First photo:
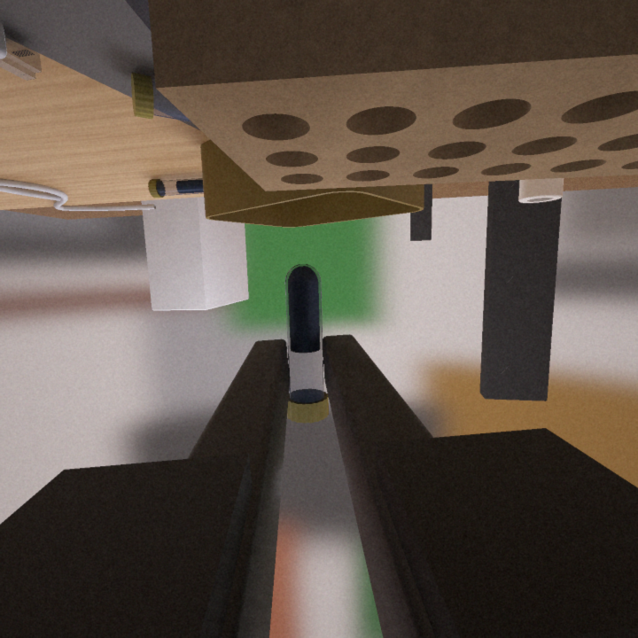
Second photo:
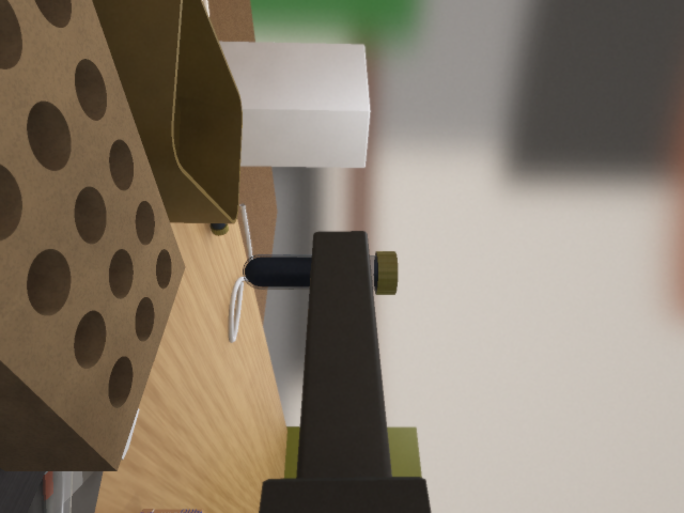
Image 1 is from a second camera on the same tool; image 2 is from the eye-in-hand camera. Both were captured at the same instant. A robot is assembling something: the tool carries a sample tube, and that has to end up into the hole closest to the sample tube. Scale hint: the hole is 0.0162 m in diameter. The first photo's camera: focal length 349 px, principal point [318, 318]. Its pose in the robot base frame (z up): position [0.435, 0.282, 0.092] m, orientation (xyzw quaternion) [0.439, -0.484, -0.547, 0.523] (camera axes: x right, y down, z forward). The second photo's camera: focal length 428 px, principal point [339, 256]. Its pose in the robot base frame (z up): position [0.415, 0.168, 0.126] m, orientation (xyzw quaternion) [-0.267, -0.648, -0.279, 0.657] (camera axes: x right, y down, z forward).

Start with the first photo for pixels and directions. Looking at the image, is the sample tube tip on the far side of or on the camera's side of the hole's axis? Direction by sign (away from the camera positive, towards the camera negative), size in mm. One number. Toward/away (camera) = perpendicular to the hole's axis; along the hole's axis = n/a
-0.1
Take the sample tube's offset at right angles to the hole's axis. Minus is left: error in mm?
-0.9 mm
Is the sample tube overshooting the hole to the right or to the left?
left
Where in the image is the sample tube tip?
[302, 264]
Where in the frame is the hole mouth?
[302, 179]
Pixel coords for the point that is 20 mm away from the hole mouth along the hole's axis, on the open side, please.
[303, 233]
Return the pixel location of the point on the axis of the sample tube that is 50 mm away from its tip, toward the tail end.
[306, 386]
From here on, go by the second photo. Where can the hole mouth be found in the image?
[164, 269]
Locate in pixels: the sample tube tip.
[243, 271]
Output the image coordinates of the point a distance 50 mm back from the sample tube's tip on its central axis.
[365, 272]
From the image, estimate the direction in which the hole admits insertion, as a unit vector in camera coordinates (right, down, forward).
[-1.00, -0.01, -0.02]
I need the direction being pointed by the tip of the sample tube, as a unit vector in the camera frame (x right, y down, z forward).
[-1.00, -0.01, -0.02]
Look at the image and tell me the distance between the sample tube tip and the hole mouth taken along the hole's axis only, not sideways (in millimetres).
31.8 mm
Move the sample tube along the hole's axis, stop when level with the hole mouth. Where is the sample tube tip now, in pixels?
[164, 270]
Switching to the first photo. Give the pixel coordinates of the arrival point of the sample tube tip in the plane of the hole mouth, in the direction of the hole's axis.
[299, 179]
